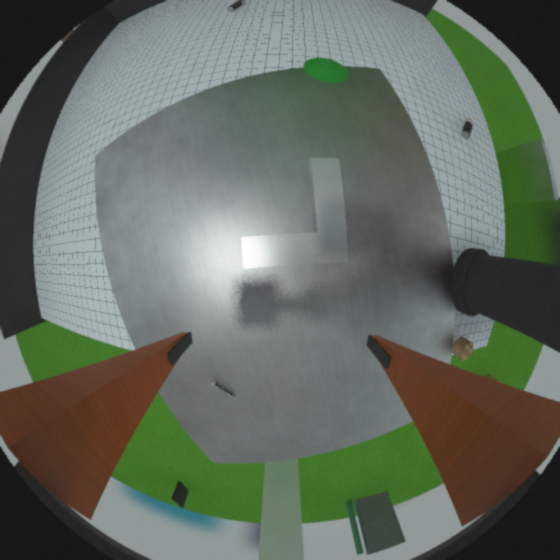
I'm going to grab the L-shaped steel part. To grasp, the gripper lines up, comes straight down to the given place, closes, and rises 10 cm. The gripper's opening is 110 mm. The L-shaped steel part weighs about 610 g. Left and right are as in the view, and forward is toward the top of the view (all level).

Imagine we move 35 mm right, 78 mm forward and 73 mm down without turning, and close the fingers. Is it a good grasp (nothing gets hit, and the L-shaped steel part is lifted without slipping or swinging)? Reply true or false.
true
